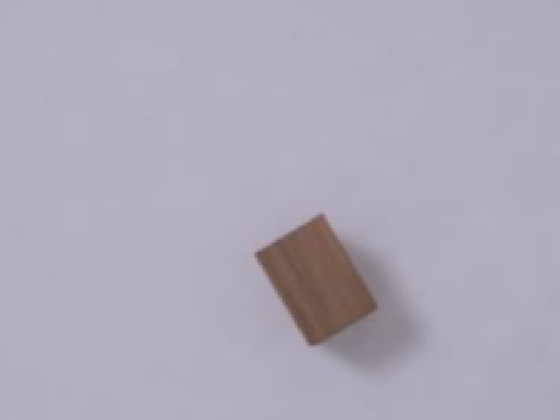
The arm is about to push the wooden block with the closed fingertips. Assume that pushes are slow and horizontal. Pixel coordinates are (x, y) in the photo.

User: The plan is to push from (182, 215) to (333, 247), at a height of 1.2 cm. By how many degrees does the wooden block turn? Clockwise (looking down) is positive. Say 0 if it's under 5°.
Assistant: 30
